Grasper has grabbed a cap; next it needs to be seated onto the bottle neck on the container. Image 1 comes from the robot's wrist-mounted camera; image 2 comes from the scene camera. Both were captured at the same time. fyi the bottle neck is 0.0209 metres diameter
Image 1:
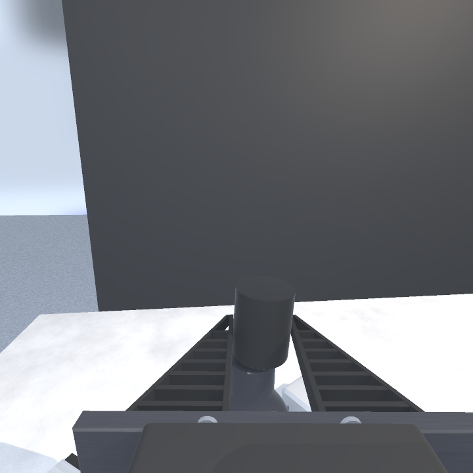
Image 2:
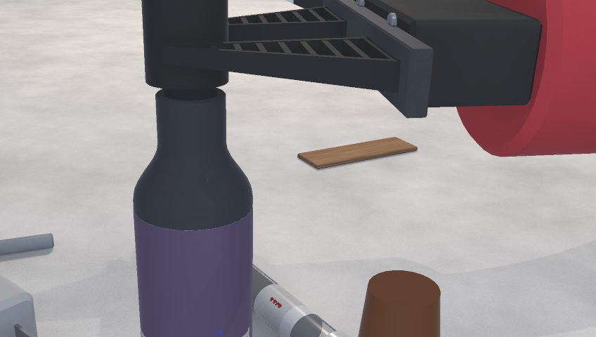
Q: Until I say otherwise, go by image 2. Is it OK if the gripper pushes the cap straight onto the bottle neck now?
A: Not yet. Swing the cap's back end 3° nearer to the camera, pivoting on its lower end. Shift the cap 0.9 mm to the right and 3.3 mm nearer to the camera. Then push it straight on.
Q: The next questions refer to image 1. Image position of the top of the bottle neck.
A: [251, 356]
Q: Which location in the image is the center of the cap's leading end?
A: [259, 350]
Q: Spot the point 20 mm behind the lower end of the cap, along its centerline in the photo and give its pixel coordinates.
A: [263, 310]
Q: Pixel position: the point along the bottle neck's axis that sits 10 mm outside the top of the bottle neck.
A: [252, 337]
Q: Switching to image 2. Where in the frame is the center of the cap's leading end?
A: [187, 81]
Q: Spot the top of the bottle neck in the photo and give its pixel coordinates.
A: [190, 93]
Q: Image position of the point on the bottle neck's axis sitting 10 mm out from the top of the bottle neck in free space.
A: [189, 59]
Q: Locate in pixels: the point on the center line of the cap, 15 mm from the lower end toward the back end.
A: [186, 31]
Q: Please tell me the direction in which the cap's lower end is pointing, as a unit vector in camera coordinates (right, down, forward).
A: [-0.02, 0.95, 0.31]
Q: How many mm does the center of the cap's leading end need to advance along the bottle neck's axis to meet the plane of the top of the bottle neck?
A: 2.6 mm
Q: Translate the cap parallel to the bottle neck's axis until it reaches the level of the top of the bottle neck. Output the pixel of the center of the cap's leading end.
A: [187, 90]
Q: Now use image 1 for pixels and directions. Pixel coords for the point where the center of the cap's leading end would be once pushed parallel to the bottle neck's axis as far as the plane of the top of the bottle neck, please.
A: [259, 355]
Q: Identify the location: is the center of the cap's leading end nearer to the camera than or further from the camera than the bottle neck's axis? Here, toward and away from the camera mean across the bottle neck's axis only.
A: Further
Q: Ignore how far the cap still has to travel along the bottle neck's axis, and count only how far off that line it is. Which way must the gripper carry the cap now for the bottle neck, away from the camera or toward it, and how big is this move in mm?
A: Toward the camera, 1.0 mm.
